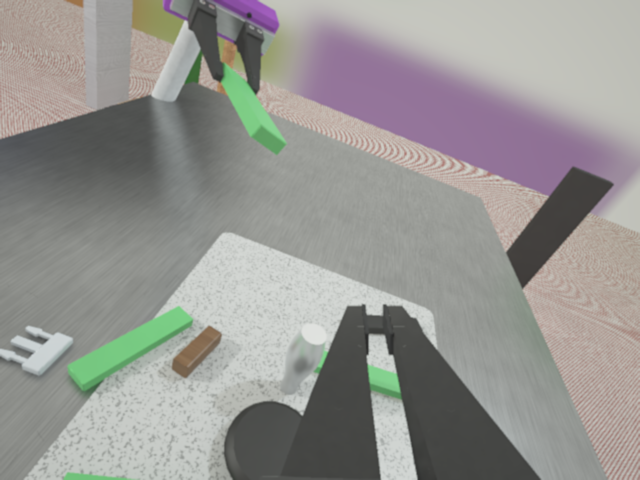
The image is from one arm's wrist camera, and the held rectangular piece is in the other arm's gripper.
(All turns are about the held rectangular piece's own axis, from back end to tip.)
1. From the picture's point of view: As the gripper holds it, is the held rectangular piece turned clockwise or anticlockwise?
clockwise
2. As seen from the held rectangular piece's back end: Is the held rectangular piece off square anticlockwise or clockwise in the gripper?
anticlockwise
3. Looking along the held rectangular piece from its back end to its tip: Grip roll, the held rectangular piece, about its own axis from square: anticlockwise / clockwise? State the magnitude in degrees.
17 deg anticlockwise
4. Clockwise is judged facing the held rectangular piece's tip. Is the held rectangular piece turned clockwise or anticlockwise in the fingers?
clockwise
